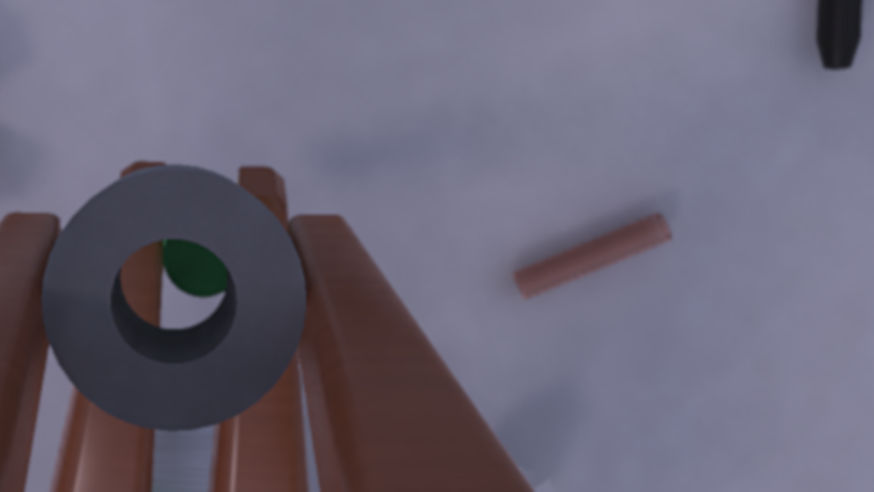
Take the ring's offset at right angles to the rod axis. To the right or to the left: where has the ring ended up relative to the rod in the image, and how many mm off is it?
To the left, 3.3 mm

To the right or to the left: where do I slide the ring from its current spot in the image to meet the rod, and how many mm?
To the right, 3.3 mm

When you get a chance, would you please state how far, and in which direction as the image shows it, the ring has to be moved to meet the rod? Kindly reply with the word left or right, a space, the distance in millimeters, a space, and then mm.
right 3.3 mm

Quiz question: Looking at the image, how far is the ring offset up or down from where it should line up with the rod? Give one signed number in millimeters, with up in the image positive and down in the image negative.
-1.9 mm

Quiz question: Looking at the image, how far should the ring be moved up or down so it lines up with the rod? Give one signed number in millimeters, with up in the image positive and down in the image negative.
+1.9 mm

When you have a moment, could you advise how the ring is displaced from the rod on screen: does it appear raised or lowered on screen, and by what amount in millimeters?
Lowered, 1.9 mm
